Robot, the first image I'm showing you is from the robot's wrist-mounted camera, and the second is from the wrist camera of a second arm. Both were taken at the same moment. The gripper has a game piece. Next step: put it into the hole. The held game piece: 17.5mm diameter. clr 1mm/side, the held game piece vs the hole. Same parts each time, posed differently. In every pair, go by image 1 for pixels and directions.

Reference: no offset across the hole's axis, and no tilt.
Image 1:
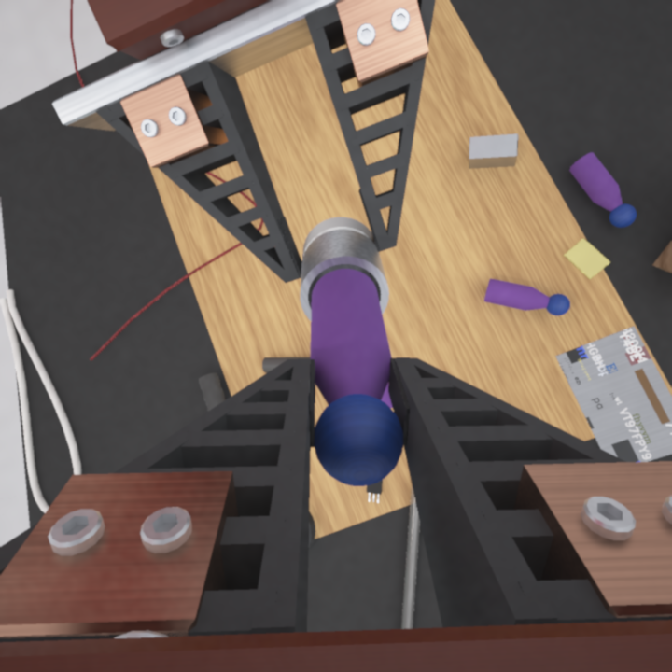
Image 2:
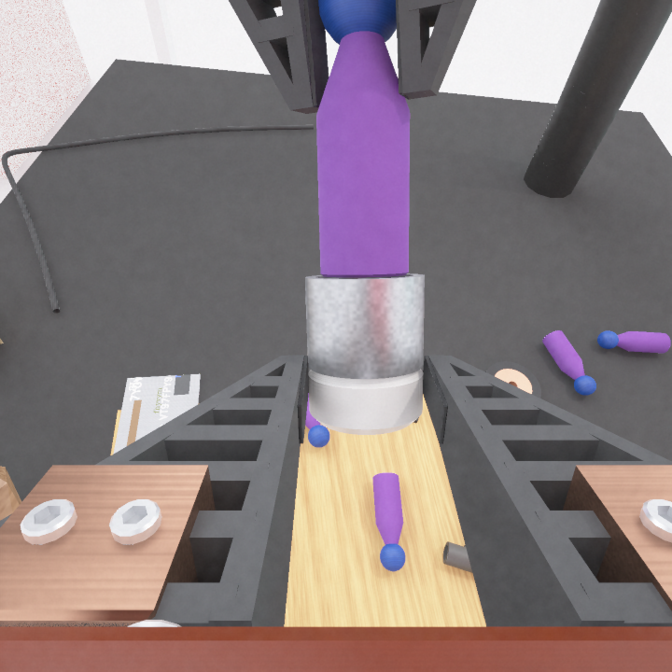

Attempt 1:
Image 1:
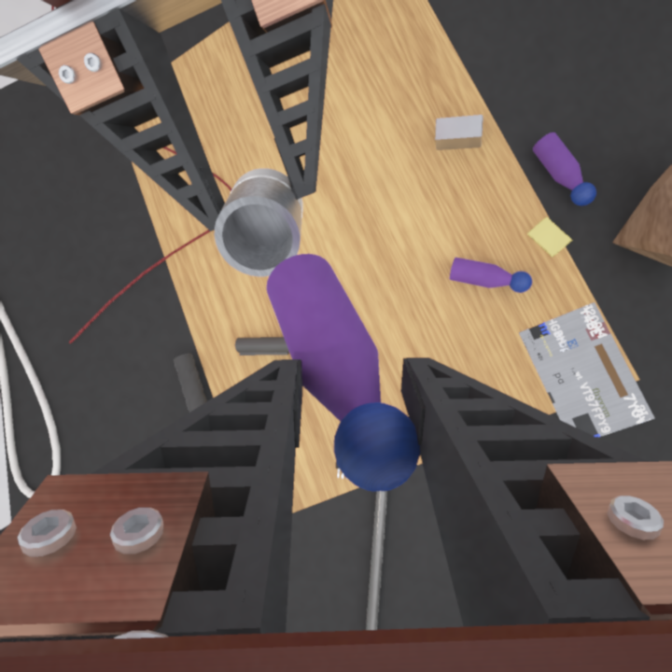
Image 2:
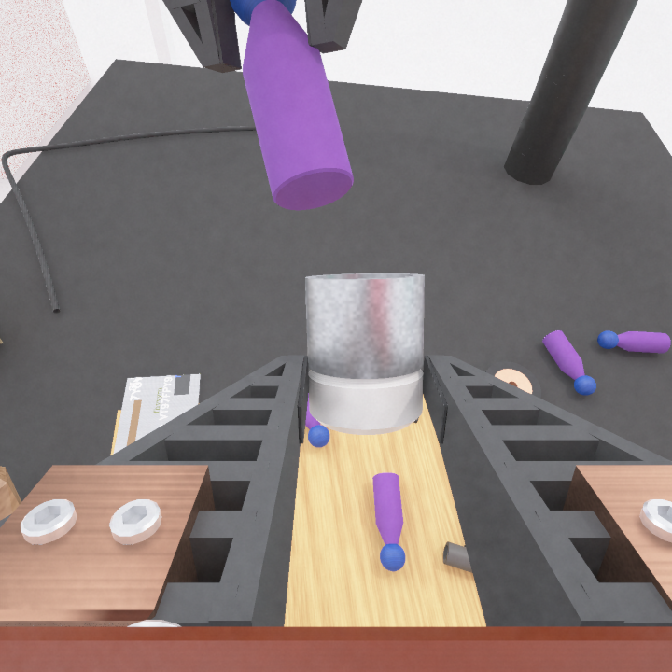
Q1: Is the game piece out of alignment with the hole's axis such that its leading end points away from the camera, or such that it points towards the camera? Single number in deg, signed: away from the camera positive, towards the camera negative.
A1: -7.2
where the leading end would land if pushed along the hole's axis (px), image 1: (302, 252)
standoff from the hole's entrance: 17.4 mm

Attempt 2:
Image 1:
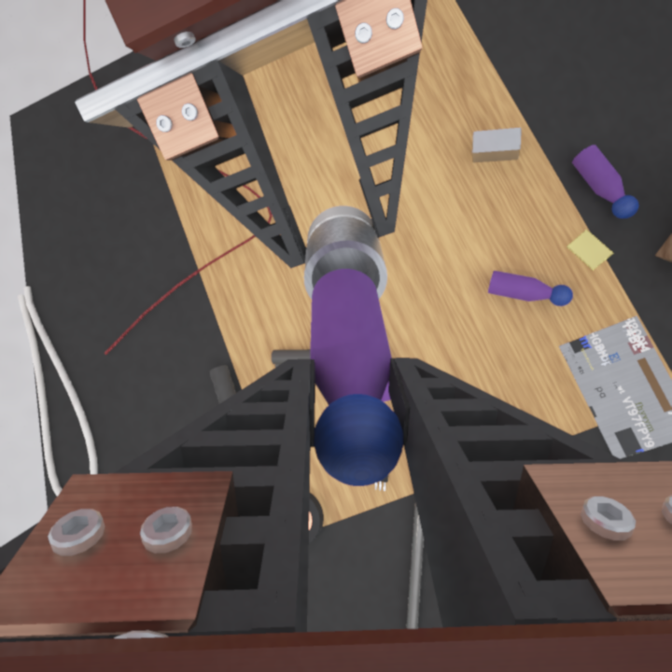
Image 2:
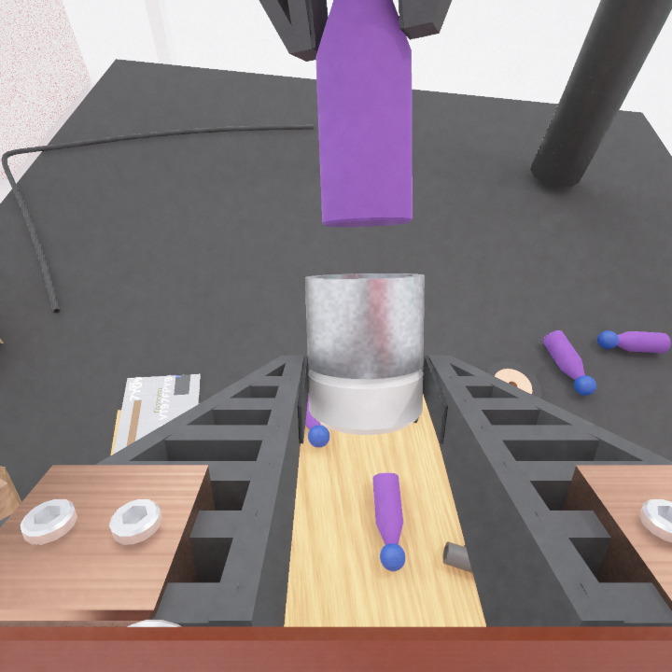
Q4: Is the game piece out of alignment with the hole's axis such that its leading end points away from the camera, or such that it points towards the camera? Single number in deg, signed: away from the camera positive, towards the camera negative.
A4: 0.1
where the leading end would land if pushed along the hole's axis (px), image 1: (343, 279)
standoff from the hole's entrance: 10.1 mm

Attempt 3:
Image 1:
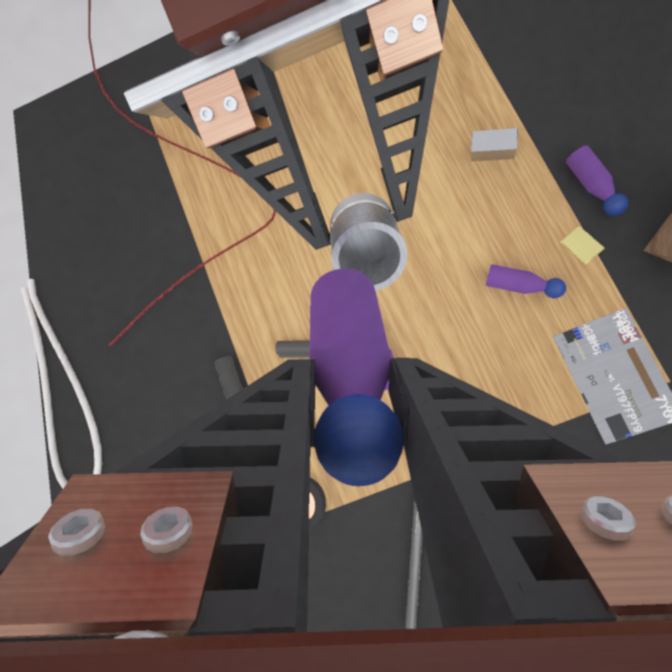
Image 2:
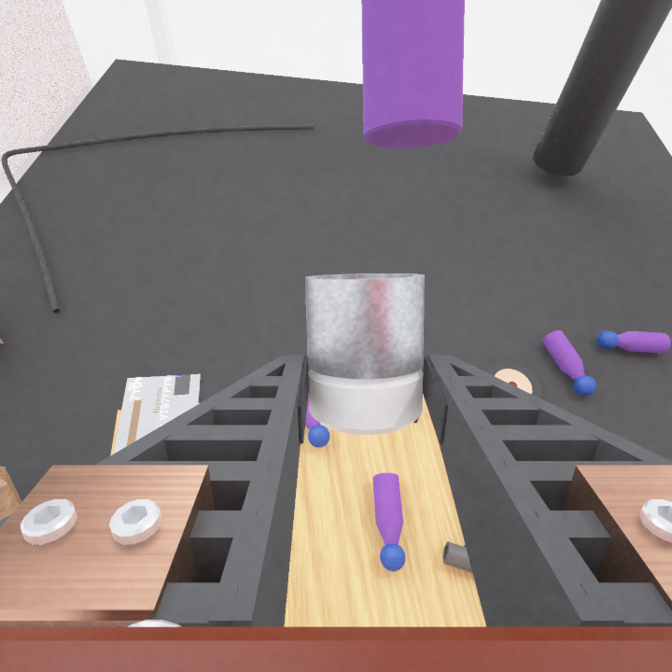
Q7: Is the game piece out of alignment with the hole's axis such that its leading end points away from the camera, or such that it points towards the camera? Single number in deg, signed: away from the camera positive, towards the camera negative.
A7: -0.2
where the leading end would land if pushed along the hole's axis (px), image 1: (339, 256)
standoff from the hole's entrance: 25.0 mm

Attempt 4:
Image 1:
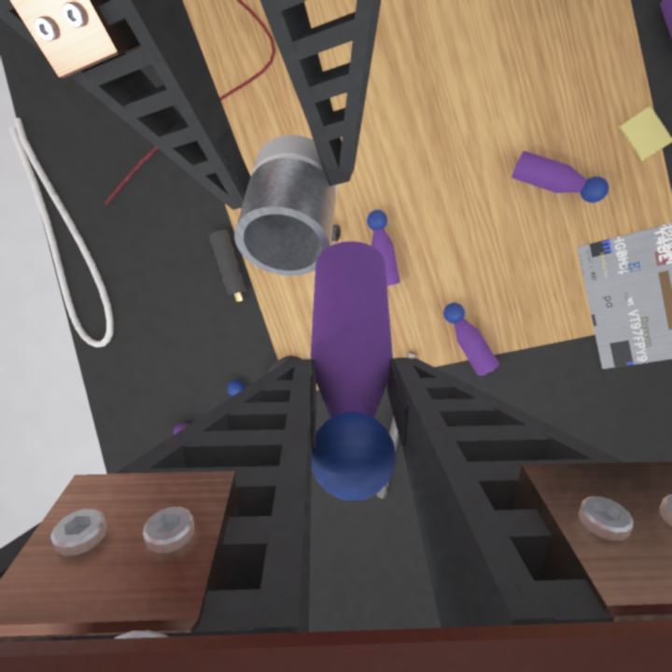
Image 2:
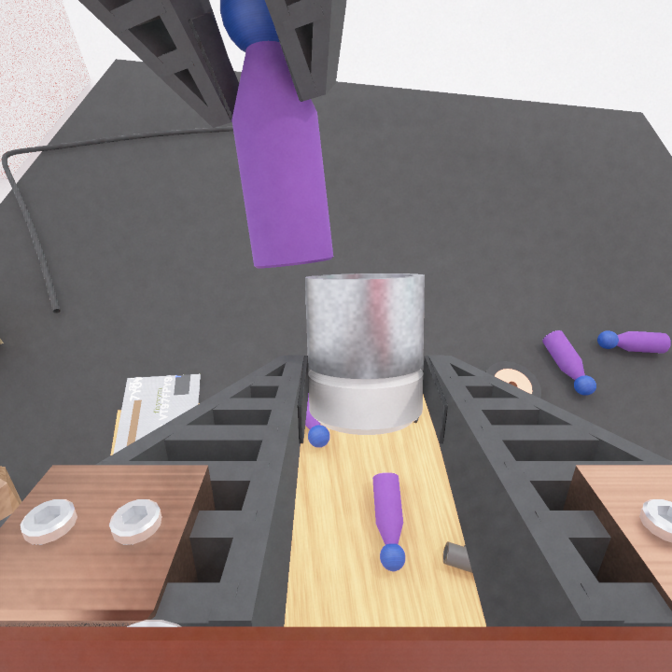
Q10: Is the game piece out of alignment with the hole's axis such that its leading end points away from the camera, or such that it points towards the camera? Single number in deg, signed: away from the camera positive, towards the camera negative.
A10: 4.5
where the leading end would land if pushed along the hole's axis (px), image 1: (351, 258)
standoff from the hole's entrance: 2.7 mm
